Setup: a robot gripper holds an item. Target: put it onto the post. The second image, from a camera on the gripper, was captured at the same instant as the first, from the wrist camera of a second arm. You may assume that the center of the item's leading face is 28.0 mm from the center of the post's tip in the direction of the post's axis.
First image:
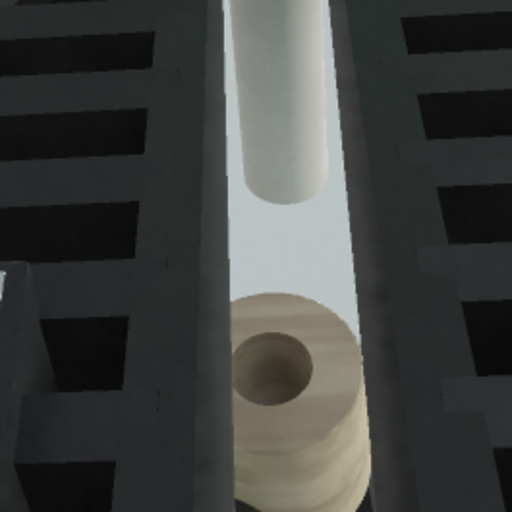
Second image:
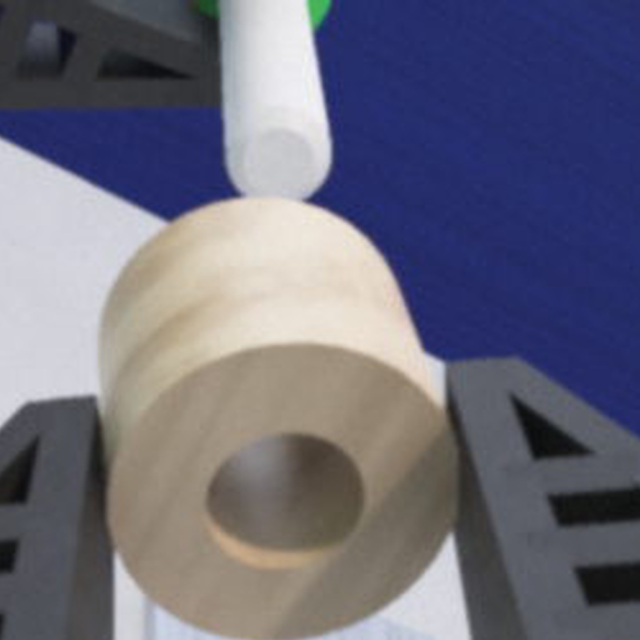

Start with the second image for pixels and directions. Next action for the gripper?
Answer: Swing the item's back end 4° left, pivoting on its leading end. Shift the item 0.0034 m right and 0.0016 m closer to the camera. Then slide it straight on.
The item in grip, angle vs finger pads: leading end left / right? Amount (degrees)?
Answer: left, 4°
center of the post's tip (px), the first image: (286, 183)
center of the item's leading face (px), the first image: (270, 367)
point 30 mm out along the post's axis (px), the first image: (296, 363)
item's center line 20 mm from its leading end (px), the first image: (283, 458)
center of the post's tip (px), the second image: (279, 163)
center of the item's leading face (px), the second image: (250, 343)
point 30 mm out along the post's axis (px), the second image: (297, 332)
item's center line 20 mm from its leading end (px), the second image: (283, 495)
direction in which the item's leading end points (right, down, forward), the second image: [-0.07, -0.63, 0.77]
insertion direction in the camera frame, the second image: [0.00, -0.64, 0.77]
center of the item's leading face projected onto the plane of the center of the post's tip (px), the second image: (240, 185)
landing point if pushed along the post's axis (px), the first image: (257, 198)
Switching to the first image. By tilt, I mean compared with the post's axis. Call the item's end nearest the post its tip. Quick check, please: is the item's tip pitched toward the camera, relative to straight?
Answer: Yes
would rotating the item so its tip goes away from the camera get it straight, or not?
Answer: yes
